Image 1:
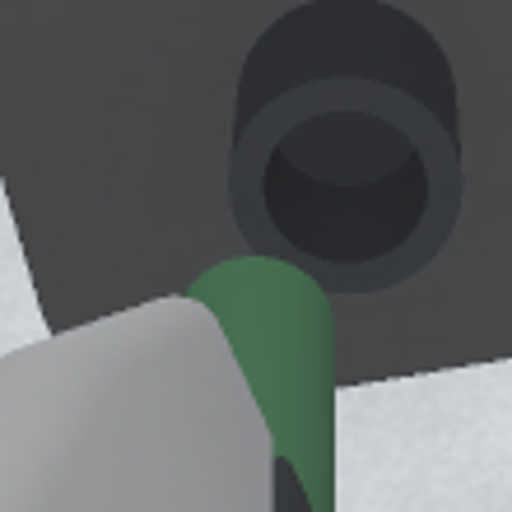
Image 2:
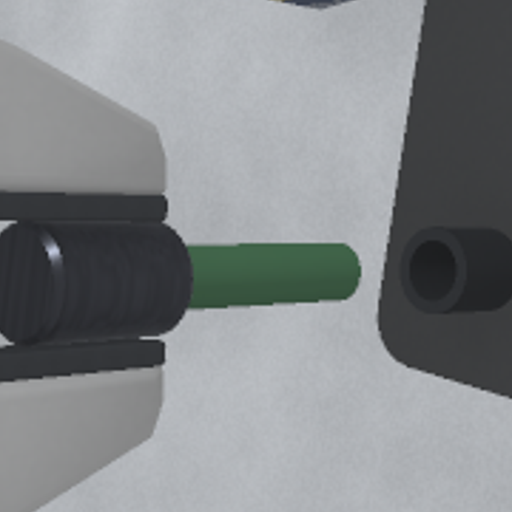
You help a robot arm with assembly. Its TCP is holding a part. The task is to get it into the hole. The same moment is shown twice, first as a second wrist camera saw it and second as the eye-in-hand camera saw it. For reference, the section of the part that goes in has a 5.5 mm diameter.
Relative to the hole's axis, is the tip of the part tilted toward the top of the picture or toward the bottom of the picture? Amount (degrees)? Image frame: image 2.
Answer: 1 degree up

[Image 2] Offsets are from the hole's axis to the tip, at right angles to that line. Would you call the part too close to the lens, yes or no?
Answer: No
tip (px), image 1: [255, 327]
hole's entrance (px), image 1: [345, 188]
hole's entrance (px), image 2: [432, 270]
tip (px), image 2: [339, 271]
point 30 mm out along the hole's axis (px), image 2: [159, 275]
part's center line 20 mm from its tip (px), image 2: [146, 278]
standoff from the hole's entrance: 8.7 mm
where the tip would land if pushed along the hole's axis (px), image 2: [407, 270]
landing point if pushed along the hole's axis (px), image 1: [263, 219]

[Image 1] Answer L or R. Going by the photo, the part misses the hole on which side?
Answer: L

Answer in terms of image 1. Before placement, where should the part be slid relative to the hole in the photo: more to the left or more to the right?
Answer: It should be slid more to the right.
